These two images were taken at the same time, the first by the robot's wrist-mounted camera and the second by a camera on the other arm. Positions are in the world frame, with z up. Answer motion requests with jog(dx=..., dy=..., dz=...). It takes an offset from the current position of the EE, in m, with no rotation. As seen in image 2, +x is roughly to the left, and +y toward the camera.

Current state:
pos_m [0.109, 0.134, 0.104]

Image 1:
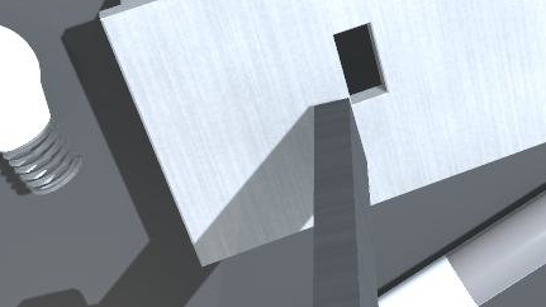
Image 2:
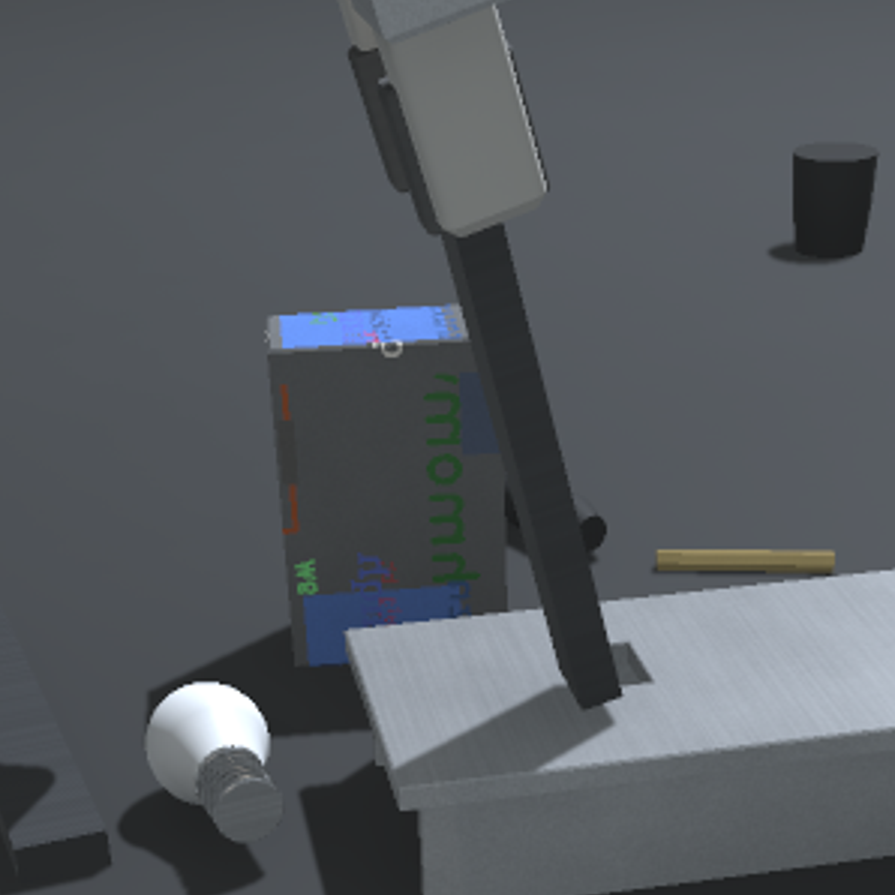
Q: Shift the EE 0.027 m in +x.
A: jog(dx=0.027, dy=0.000, dz=0.000)

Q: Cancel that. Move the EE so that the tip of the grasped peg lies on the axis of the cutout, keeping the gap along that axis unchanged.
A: jog(dx=-0.005, dy=-0.013, dz=0.000)
